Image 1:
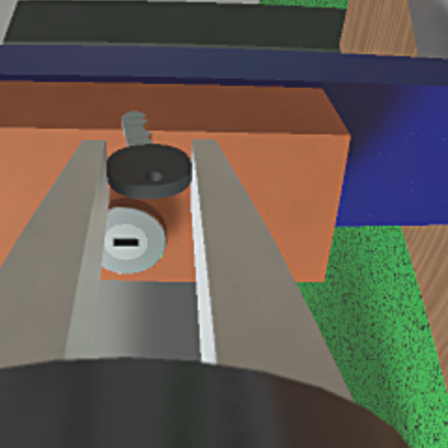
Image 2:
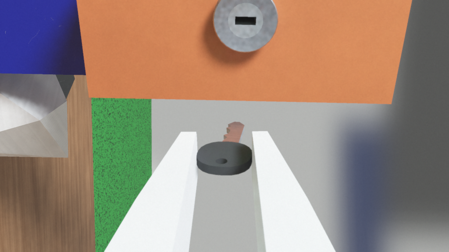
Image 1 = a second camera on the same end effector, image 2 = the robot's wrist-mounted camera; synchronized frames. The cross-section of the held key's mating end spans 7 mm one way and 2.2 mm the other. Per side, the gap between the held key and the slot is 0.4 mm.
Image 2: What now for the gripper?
Tilt the held key's rear end 9 degrees right and 2 degrees away from the camera, pivoting on its tip. Move the held key 6.0 mm right and 41.3 mm toward the camera. Then slide it straight in.
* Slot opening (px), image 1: (125, 242)
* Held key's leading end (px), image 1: (133, 115)
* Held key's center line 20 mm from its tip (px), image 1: (143, 150)
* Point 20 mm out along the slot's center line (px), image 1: (122, 284)
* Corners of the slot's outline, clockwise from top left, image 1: (112, 237), (139, 238), (138, 246), (112, 246)
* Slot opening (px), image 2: (245, 20)
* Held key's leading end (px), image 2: (237, 124)
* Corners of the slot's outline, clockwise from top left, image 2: (235, 16), (256, 16), (255, 25), (234, 24)
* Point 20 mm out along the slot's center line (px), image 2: (247, 32)
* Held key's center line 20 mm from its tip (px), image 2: (228, 145)
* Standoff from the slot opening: 1.5 mm
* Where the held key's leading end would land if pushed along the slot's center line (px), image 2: (236, 122)
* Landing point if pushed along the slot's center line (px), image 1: (133, 112)
